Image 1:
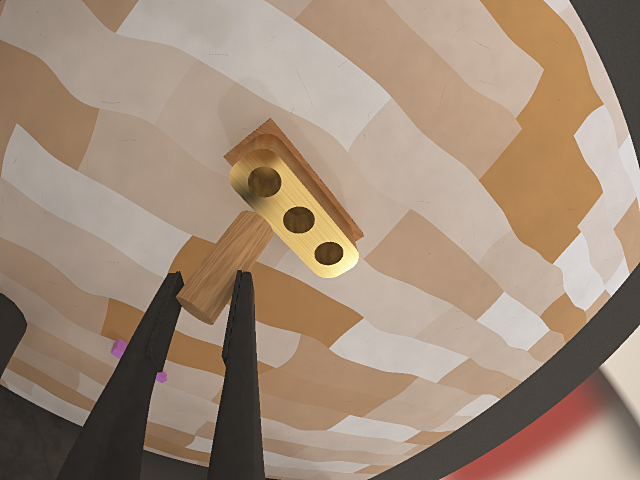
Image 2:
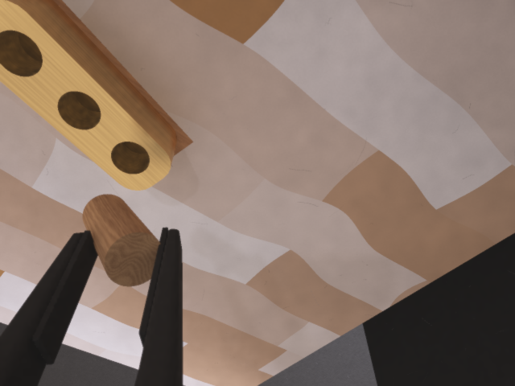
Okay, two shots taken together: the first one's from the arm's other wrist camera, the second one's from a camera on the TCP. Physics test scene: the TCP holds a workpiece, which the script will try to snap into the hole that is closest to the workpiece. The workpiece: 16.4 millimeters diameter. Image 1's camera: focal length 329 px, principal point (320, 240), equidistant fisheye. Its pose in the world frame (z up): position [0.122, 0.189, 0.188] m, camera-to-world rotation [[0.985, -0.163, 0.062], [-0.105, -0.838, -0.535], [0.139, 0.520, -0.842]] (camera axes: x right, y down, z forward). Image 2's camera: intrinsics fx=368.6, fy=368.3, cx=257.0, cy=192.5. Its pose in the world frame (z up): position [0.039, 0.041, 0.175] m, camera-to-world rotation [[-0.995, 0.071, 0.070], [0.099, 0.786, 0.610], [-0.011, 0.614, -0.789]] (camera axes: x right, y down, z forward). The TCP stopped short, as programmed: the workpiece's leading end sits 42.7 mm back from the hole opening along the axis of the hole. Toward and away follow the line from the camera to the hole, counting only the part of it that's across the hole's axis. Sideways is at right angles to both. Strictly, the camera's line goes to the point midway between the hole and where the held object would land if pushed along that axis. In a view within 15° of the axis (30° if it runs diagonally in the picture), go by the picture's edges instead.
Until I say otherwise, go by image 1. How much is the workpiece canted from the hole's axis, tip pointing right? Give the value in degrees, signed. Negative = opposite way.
+23
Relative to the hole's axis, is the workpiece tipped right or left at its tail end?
left
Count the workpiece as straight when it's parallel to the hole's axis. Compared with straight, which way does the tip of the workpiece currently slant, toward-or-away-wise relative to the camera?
Toward the camera
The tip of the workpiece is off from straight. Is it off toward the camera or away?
toward
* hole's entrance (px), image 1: (264, 182)
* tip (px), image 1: (255, 225)
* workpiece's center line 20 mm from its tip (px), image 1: (228, 262)
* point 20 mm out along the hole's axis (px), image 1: (261, 200)
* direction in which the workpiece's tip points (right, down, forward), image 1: [0.42, -0.71, 0.56]
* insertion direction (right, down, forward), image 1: [-0.06, -0.57, 0.82]
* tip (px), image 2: (106, 215)
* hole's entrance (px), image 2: (130, 158)
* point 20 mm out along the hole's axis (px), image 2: (120, 181)
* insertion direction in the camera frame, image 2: [-0.06, -0.57, 0.82]
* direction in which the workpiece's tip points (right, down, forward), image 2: [-0.52, -0.24, 0.82]
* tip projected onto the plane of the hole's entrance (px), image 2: (130, 159)
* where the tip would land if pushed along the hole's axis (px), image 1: (264, 181)
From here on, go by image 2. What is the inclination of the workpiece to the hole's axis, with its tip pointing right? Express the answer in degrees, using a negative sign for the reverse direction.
-16
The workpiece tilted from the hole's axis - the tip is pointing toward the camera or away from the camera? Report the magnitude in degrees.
29 degrees away
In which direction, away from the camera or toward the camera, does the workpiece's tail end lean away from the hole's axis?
toward
